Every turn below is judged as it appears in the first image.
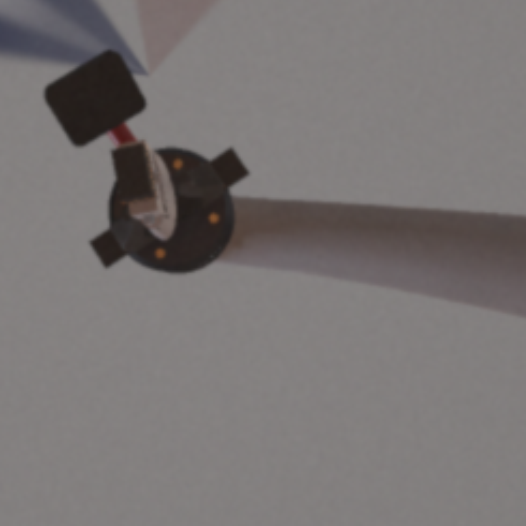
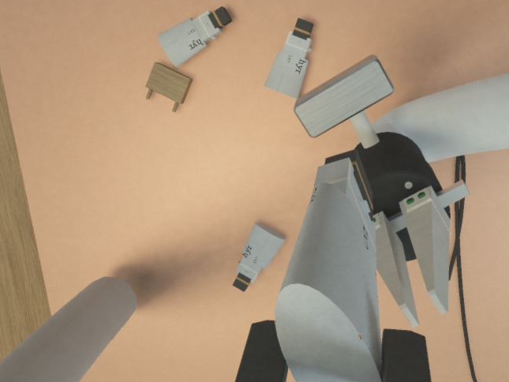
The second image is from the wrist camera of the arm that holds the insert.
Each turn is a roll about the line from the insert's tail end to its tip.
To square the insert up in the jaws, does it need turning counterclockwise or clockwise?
counterclockwise
